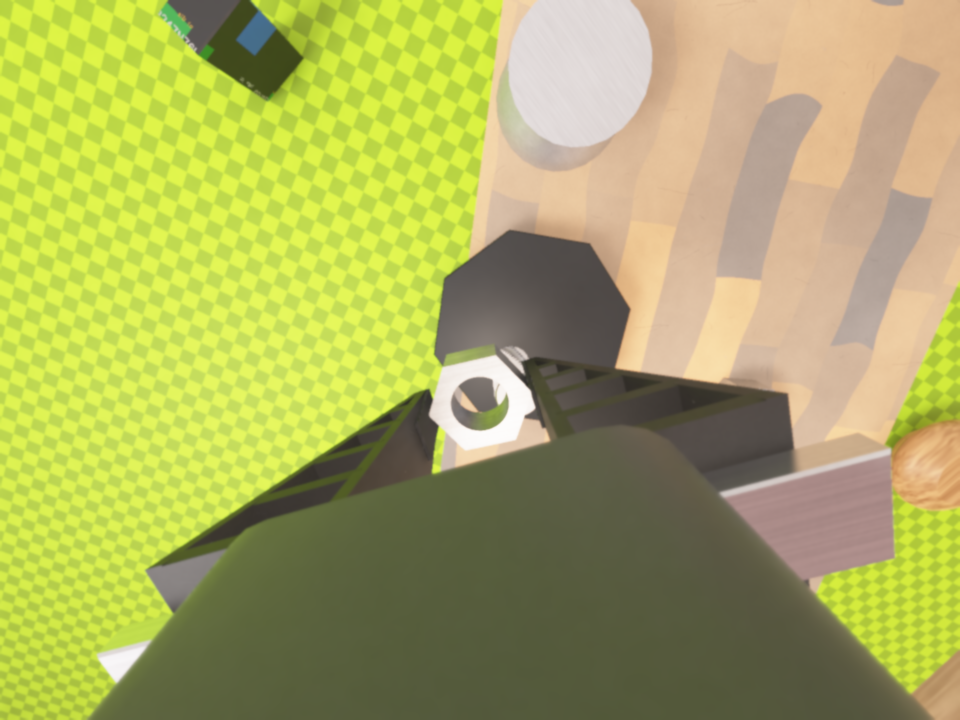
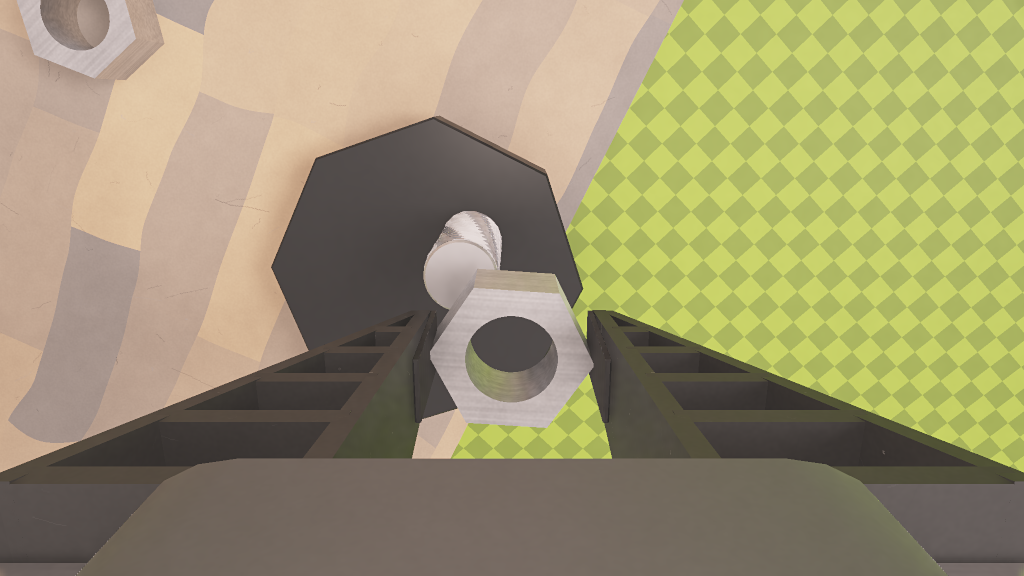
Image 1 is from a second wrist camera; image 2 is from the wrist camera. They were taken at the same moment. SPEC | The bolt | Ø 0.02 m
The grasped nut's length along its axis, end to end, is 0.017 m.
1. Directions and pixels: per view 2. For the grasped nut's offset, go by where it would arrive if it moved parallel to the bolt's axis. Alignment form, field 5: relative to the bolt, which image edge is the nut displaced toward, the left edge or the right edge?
Right edge
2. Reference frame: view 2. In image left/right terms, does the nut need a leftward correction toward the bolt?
Yes
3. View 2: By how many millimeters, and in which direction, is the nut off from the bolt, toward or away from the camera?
9.6 mm away from the camera
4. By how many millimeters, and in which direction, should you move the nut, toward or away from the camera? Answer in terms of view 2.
9.6 mm toward the camera
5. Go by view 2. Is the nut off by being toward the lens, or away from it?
Away from the lens, 9.6 mm.
